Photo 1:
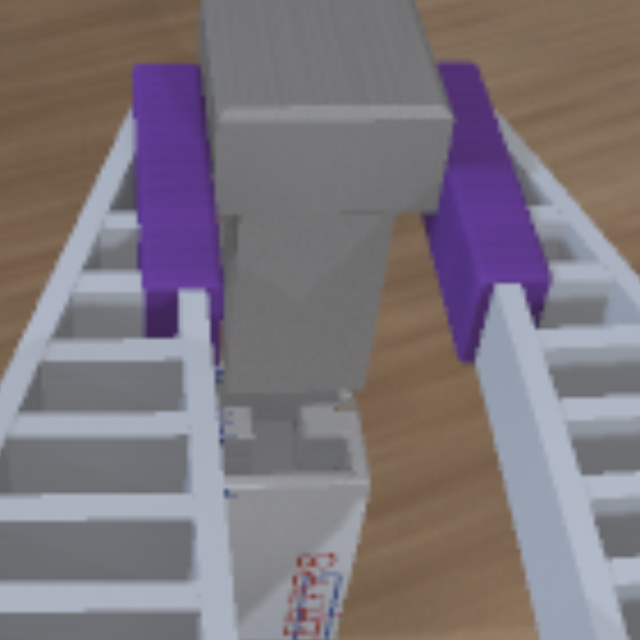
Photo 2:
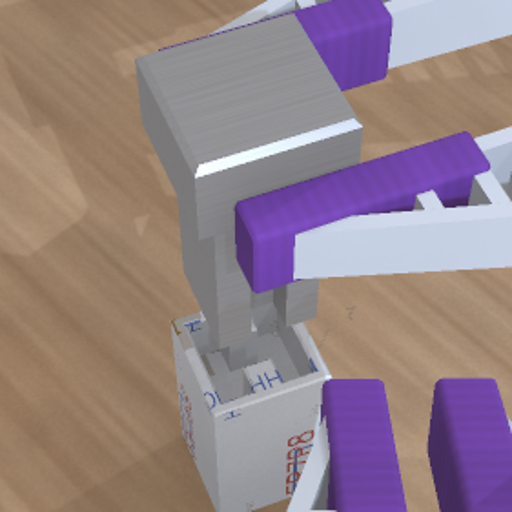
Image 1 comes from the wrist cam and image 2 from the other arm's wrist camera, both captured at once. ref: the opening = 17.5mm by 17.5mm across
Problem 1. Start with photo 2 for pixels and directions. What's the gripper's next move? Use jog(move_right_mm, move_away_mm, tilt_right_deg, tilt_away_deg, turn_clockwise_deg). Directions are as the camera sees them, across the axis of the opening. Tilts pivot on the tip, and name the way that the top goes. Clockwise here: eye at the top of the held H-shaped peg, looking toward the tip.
jog(0.0, 0.1, 0, 0, 0)

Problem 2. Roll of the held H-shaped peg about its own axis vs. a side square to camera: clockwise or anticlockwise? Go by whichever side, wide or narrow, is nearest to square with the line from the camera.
anticlockwise
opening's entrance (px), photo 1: [278, 419]
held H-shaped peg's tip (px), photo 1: [287, 341]
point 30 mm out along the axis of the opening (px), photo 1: [299, 256]
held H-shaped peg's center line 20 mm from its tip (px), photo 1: [302, 222]
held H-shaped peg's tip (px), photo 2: [249, 294]
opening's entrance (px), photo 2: [250, 347]
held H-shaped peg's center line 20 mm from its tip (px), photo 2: [248, 213]
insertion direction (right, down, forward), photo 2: [0.02, 0.50, 0.87]
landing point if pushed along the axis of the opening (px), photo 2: [250, 347]
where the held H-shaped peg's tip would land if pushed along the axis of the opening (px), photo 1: [277, 419]
